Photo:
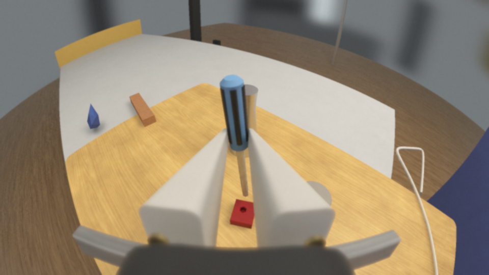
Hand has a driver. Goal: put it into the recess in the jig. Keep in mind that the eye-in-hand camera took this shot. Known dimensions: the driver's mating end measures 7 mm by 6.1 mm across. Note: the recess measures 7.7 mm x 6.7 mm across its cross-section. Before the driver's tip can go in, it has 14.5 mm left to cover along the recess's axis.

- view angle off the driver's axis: 30°
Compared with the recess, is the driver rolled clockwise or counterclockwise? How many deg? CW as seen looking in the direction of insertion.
Hard to tell from this view: somewhere between 4° counterclockwise and 48° counterclockwise. I'd look again from closer, or from another side.
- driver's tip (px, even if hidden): (245, 194)
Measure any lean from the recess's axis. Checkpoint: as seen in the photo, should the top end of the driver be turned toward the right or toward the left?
right
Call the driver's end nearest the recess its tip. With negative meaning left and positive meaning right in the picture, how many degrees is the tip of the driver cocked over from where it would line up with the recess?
6°
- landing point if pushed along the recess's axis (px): (245, 200)
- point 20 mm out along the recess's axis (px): (243, 201)
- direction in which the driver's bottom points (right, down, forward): [0.07, 0.74, 0.66]
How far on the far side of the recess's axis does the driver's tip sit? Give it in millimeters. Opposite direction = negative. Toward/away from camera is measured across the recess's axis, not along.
12.0
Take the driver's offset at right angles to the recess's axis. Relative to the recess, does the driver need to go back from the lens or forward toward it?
Forward toward the lens, 12.0 mm.
